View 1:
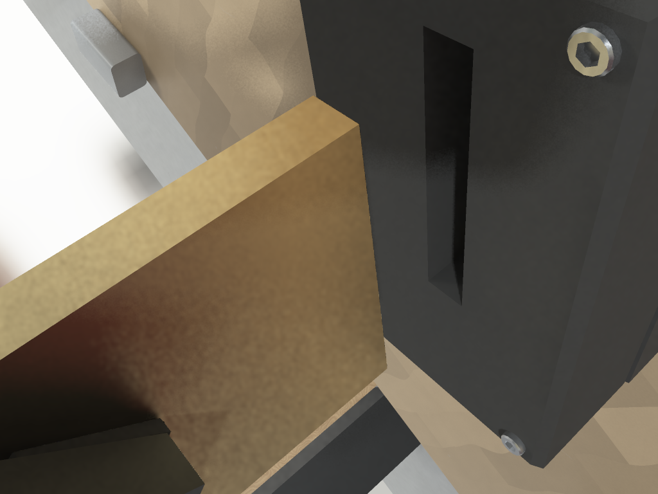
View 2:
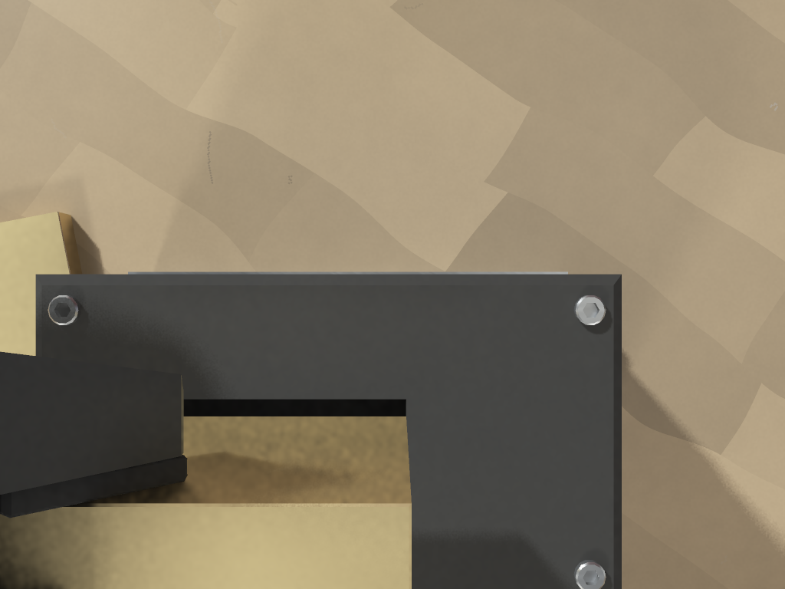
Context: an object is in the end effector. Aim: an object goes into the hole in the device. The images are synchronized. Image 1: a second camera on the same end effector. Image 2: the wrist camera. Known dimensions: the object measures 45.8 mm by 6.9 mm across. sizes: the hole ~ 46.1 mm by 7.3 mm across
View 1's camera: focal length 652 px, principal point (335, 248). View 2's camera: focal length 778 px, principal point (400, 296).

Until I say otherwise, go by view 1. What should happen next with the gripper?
It's lined up and straight, so slide it straight in.
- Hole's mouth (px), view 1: (445, 190)
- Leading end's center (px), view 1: (358, 256)
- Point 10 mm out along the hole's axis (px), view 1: (391, 231)
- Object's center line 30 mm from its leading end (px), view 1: (153, 411)
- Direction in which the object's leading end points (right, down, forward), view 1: [0.75, -0.55, 0.36]
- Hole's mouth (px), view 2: (255, 423)
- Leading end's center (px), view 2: (232, 442)
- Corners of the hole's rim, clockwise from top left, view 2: (103, 399), (406, 399), (406, 446), (103, 447)
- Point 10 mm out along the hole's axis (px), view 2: (241, 434)
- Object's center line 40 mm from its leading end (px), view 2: (126, 536)
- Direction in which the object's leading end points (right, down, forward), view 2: [0.00, 0.00, 1.00]
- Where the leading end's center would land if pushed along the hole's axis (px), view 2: (254, 423)
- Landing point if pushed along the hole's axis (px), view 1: (445, 190)
